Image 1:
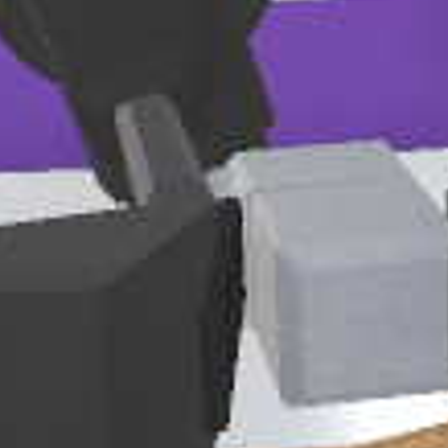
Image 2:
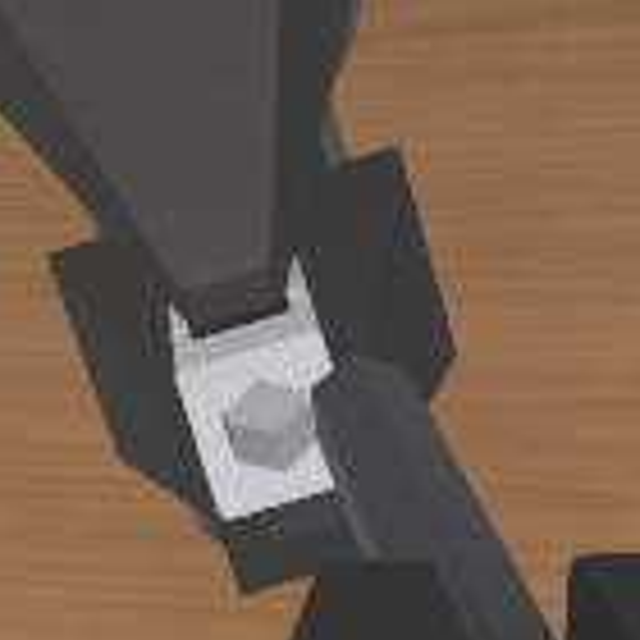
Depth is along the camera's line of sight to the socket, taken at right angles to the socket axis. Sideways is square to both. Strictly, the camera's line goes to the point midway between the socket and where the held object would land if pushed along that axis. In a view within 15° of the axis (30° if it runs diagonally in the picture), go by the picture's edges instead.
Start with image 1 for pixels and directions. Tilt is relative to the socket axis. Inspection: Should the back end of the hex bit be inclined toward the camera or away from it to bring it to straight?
The back end should be inclined 2° toward the camera.
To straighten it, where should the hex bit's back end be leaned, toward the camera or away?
It should be leaned toward the camera.
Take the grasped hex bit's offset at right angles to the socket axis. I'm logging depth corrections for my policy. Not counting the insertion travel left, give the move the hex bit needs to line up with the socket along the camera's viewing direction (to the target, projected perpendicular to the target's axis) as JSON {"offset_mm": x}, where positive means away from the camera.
{"offset_mm": -3.6}
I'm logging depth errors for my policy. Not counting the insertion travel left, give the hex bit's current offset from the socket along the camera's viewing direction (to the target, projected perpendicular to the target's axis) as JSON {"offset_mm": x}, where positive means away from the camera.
{"offset_mm": 3.6}
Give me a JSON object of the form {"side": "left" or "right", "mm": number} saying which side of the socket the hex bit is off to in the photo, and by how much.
{"side": "left", "mm": 10.4}
